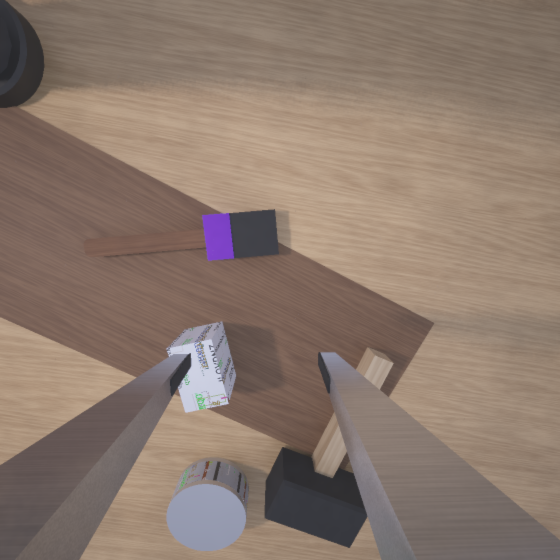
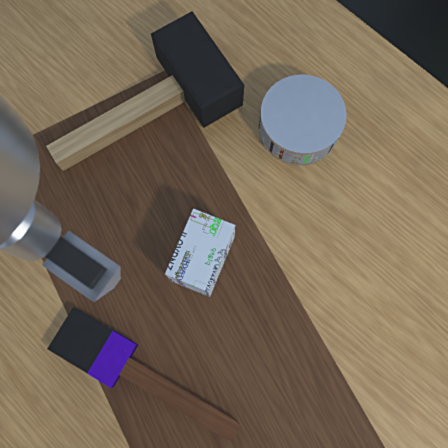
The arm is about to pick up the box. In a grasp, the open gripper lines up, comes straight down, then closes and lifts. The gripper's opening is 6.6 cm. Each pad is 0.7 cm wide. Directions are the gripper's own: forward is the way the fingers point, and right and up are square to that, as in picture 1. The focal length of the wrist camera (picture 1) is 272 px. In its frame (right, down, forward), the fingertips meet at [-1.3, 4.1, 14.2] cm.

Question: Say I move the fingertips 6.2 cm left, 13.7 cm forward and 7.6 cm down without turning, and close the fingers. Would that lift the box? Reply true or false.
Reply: true

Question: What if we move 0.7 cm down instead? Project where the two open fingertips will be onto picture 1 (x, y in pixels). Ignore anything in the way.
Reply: [192, 372] and [317, 370]

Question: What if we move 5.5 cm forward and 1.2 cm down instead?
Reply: [214, 341] and [305, 340]
